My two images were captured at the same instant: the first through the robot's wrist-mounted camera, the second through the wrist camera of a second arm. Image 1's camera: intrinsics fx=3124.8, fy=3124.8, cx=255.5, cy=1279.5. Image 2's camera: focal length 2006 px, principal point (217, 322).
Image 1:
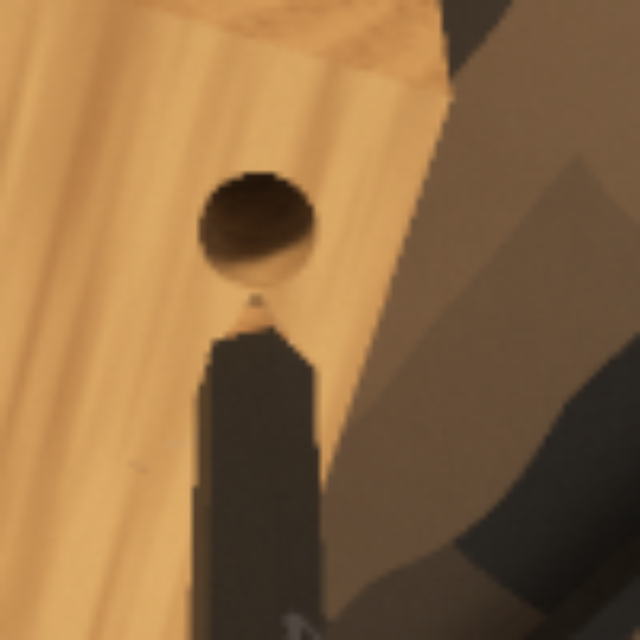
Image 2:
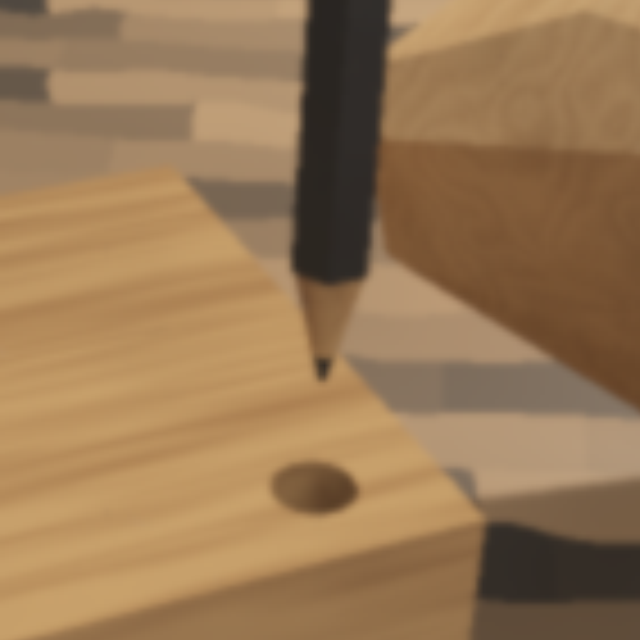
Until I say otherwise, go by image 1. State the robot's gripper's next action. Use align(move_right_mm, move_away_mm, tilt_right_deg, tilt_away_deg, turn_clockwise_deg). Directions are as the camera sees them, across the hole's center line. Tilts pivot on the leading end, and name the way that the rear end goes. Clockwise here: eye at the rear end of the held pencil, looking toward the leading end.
align(0.1, 0.1, 0, 0, 0)
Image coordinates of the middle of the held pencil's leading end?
(256, 301)
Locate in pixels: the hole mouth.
(257, 230)
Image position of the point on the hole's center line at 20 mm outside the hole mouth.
(257, 367)
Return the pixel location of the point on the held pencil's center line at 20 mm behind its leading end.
(256, 450)
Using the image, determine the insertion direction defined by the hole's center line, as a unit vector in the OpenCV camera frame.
[0.00, -0.66, 0.75]
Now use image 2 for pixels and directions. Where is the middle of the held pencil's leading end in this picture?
(321, 380)
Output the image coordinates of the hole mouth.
(314, 487)
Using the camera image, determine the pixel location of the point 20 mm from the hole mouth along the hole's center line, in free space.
(328, 288)
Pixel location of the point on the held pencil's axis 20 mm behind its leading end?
(337, 166)
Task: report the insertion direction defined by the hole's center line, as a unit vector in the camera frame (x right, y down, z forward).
[-0.03, 0.84, 0.53]
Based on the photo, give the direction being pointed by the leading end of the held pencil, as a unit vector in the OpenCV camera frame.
[-0.03, 0.84, 0.53]
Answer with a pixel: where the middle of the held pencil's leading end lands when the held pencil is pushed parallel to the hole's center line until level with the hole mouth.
(314, 486)
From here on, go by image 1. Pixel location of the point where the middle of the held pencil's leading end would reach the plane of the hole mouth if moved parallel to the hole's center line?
(256, 229)
